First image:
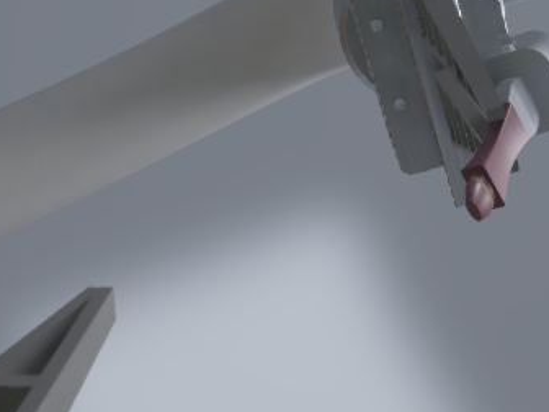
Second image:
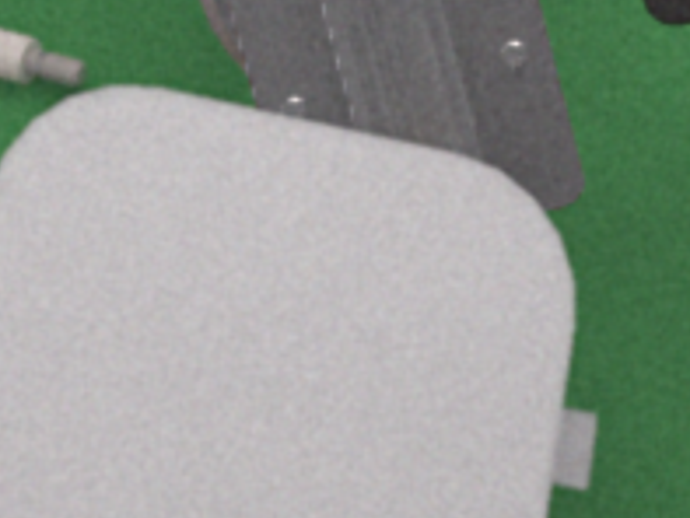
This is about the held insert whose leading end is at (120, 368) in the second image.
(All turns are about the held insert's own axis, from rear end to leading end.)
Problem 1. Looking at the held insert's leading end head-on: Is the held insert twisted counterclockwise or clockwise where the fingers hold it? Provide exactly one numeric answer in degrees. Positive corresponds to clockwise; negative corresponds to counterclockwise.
-11
